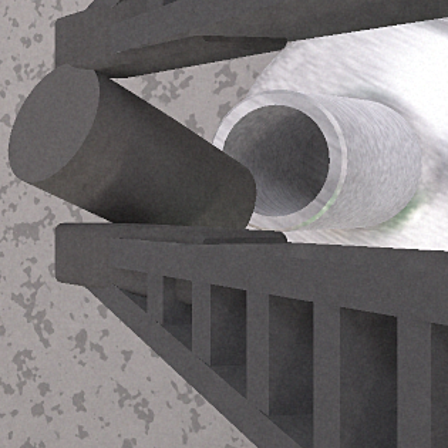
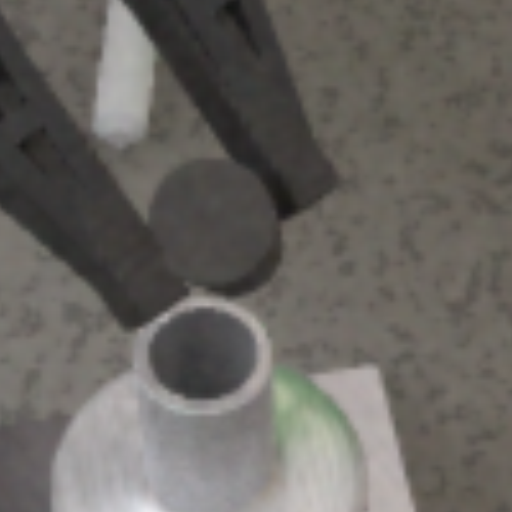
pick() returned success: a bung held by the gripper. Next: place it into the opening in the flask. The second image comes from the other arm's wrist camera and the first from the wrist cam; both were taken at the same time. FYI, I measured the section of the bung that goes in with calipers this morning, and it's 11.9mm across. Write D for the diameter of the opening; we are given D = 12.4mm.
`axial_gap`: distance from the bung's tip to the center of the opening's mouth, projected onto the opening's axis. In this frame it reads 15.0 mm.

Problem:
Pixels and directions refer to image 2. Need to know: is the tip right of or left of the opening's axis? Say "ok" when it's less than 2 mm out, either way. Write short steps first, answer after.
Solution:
Tip at (233, 247), opening at (203, 353)
Gap along the axis ≈ 15.0 mm
Pushed straight in, it lands at (235, 324)
Its miss has a component of 33.4 px right
Scale that way ≈ 8.91 px/mm
Offset = 33.4 / 8.91 = 3.7 mm
So: right
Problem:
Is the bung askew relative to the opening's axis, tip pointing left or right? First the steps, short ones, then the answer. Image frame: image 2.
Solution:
Tip at (233, 247)
20 mm back along its center line: (213, 223)
If it were straight, that would be at (230, 129)
The difference has a component of 20.8 px left
At about 10.08 px/mm, that's 20.8 / 10.08 = 2.1 mm
Its tail end leans asin(2.1 / 20) = 6° that way, so its tip points right
So: right
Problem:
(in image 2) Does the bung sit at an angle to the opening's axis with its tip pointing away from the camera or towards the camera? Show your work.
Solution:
Tip at (233, 247)
20 mm back along its center line: (213, 223)
If it were straight, that would be at (230, 129)
The difference has a component of 77.4 px towards the camera
At about 8.04 px/mm, that's 77.4 / 8.04 = 9.6 mm
Its tail end leans asin(9.6 / 20) = 29° that way, so its tip points away from the camera
So: away
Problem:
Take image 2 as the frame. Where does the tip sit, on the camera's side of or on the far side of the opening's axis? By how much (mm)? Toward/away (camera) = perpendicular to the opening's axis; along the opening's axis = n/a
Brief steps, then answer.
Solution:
Image 2: tip at (233, 247), opening at (203, 353)
Image 1: tip at (214, 209), opening at (273, 160)
Let g be the gap along the axis, d the offset away from image 2's camera, and s the offset to the right in image 2
s ≈ 3.7 mm
In image 2 it looks 11.3 mm out along the axis: 0.55 g + 0.84 d - 0.01 s = 11.3
In image 1 it looks 5.5 mm out along the axis: 0.41 g - 0.73 d + 0.54 s = 5.5
Solving: g = 15.0 mm, d = 3.6 mm
So: far side, 3.6 mm
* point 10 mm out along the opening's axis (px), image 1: (232, 159)
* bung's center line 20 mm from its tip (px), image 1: (68, 130)
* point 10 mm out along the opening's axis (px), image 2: (201, 303)
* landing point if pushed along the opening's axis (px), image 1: (278, 208)
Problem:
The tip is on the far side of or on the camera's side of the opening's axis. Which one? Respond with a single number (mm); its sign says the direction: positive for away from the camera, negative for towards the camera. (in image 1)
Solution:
-0.5
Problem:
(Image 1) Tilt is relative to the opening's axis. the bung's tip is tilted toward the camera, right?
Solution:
yes
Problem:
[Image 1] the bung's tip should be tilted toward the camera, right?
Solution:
no
